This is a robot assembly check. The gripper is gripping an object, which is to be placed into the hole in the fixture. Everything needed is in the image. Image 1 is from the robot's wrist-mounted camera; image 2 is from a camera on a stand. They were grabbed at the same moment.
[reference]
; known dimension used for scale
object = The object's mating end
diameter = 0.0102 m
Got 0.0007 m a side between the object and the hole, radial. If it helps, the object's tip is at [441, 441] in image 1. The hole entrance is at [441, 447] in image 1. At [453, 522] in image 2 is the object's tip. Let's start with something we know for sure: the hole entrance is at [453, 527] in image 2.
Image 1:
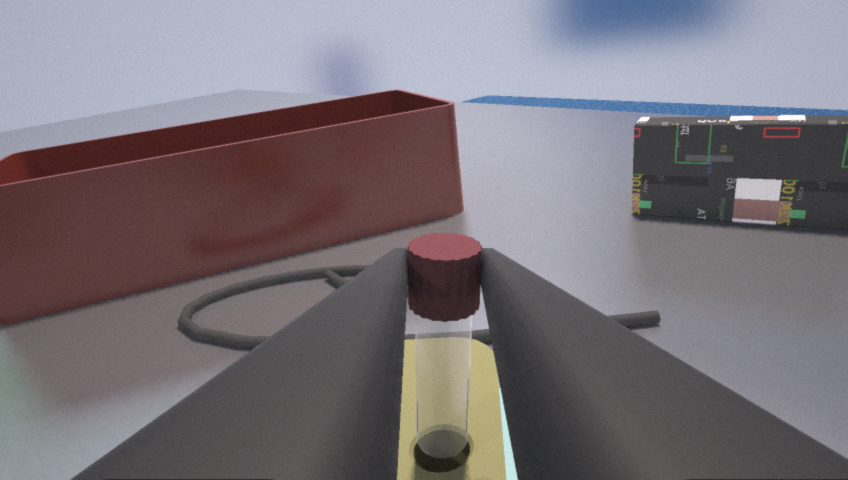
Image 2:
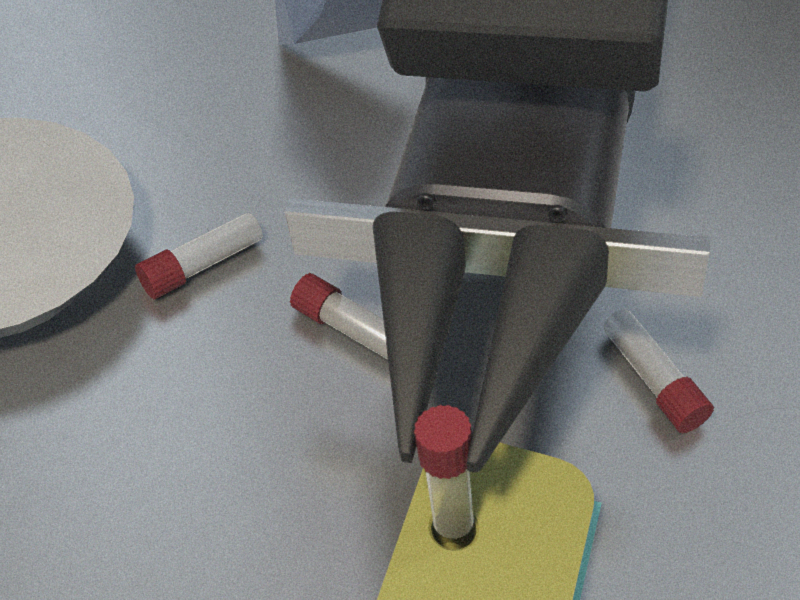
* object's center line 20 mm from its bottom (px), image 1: [443, 355]
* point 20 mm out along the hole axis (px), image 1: [430, 364]
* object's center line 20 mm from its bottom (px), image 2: [448, 480]
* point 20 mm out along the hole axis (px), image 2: [458, 486]
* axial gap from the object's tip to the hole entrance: 1.9 mm
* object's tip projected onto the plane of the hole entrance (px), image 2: [453, 526]
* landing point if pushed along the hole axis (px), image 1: [442, 448]
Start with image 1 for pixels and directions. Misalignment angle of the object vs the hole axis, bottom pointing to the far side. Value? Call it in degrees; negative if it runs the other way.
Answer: -0.7
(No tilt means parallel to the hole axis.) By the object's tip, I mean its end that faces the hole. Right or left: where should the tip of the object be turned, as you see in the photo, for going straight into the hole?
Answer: right
